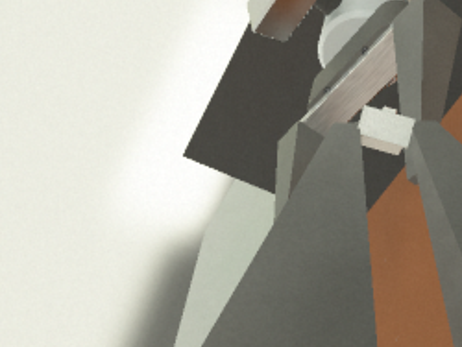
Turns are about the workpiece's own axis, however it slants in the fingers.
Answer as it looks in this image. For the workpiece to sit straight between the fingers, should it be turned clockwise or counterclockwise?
Counterclockwise

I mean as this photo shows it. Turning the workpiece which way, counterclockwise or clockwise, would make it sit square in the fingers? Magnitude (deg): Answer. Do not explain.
Counterclockwise, 17°
